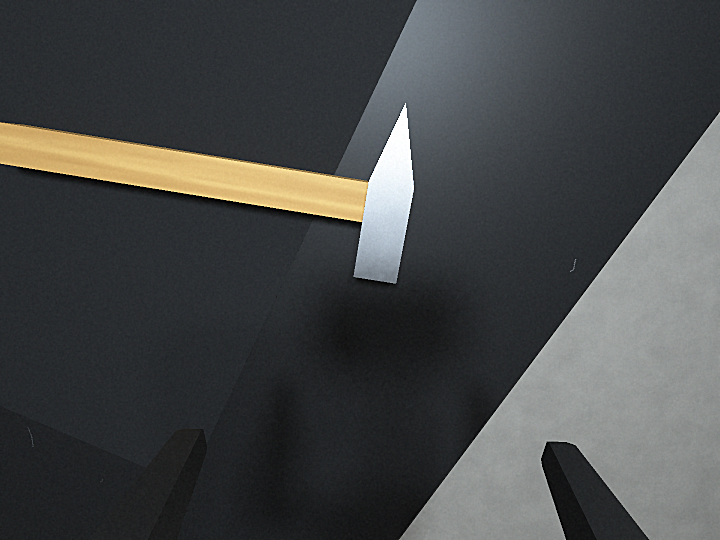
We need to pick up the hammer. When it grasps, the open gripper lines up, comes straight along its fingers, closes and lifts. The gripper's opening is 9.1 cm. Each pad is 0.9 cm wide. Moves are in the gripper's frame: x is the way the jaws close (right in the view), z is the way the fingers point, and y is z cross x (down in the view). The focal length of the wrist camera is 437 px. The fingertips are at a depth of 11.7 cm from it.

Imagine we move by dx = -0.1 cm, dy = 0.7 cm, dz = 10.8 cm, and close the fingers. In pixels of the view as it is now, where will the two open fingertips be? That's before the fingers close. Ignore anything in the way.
(279, 267) and (464, 273)

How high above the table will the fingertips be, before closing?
1.1 cm

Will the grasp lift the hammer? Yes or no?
Yes
